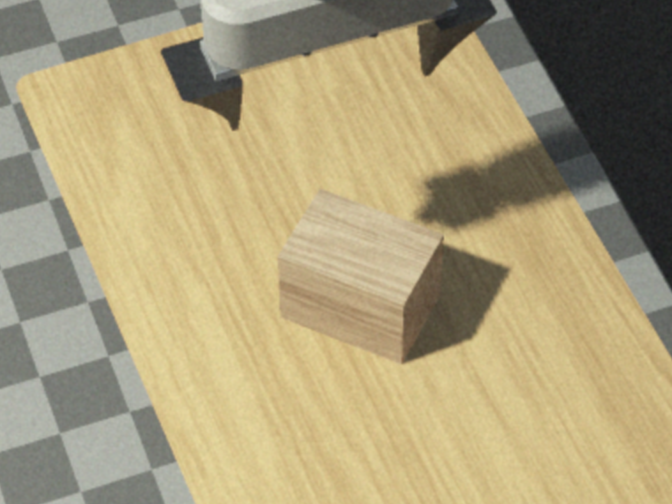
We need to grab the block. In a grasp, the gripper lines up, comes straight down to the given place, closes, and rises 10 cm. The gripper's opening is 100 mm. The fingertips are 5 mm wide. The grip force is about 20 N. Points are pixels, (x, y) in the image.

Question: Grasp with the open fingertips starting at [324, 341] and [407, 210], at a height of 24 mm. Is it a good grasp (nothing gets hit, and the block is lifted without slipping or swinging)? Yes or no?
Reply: Yes
